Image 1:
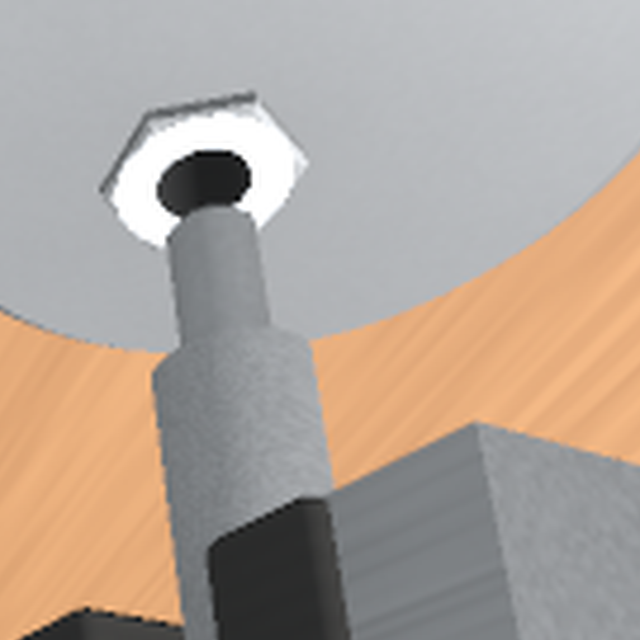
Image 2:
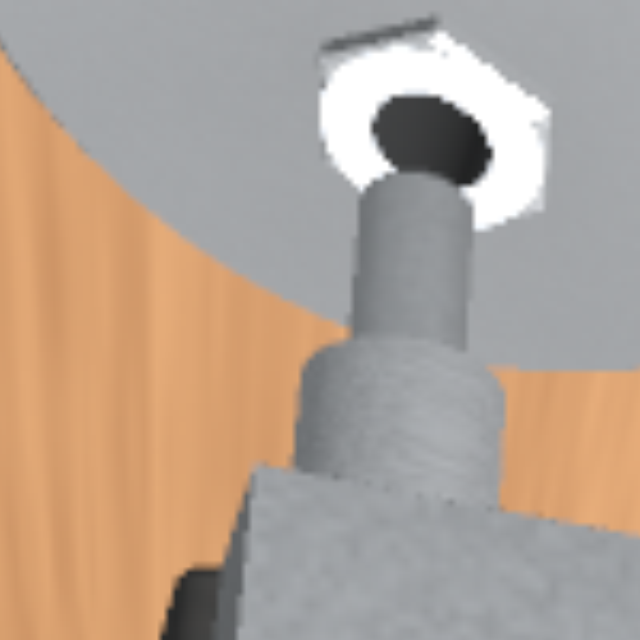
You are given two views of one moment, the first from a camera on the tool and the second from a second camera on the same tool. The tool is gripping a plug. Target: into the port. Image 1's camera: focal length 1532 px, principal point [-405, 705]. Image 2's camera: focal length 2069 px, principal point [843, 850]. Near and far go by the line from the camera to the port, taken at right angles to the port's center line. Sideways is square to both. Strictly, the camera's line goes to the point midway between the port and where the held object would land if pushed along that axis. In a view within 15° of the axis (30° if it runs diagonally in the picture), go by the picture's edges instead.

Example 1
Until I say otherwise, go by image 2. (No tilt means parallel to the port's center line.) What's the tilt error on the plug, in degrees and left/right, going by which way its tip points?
11.7° left
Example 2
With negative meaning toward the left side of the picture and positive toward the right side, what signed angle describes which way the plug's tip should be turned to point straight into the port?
+11.7°
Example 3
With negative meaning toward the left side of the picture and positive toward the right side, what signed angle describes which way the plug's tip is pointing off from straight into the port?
-11.7°
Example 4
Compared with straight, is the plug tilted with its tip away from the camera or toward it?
It's tilted with its tip toward the camera.
